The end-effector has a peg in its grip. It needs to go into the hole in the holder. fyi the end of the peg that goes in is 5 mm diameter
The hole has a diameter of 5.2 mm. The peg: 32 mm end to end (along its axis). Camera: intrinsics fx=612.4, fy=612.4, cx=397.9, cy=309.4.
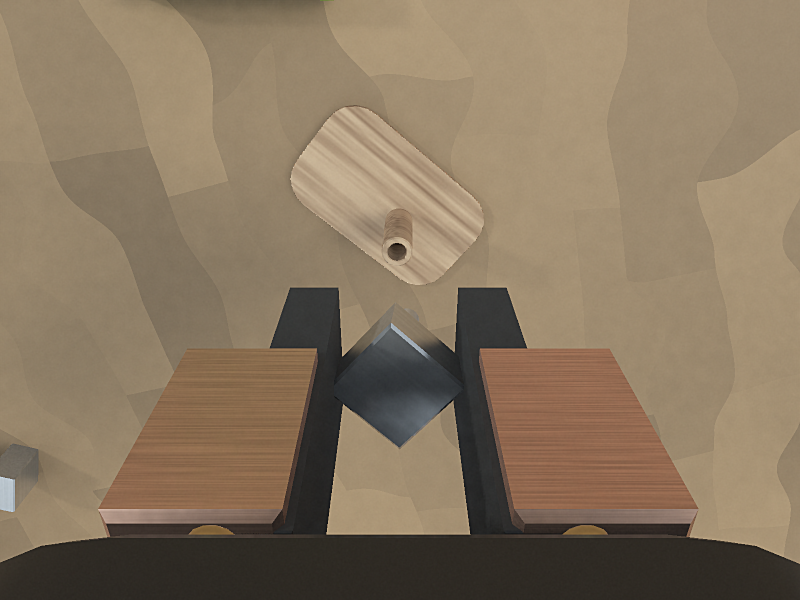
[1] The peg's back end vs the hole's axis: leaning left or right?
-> left

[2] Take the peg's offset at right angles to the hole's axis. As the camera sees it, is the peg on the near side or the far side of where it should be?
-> the near side

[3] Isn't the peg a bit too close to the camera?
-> Yes

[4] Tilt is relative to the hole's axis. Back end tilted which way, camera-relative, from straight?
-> Toward the camera.

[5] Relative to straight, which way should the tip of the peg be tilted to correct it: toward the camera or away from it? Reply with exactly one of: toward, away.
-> toward

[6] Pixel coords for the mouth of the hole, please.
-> (397, 252)

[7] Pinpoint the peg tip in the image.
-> (407, 318)

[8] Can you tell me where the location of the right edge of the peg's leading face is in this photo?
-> (418, 319)

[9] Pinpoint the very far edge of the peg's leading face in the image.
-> (406, 329)

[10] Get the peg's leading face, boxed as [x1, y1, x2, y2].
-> [395, 307, 418, 329]

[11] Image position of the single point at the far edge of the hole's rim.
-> (396, 261)

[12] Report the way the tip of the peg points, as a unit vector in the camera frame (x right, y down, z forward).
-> [0.08, -0.36, 0.93]

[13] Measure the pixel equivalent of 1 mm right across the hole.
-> 3.6

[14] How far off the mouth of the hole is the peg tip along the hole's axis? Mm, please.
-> 40.7 mm

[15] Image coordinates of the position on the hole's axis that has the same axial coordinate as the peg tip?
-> (392, 322)

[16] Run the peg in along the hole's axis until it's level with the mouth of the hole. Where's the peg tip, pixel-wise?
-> (408, 249)
